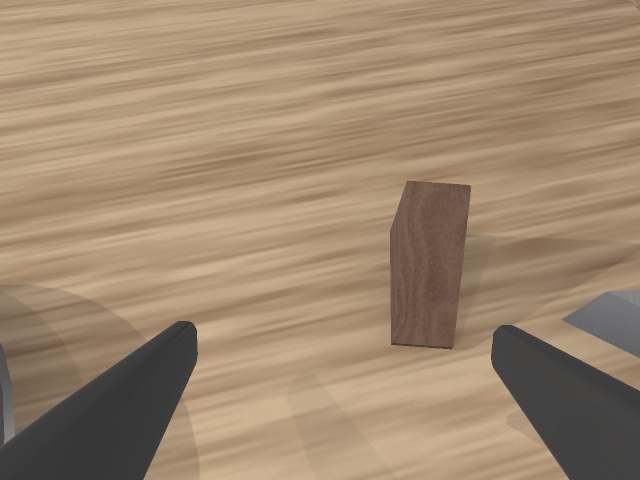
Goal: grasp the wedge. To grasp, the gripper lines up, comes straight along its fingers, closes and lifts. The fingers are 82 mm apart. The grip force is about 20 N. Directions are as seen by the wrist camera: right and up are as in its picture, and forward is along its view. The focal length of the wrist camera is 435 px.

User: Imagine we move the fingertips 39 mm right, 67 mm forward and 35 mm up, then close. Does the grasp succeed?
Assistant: Yes
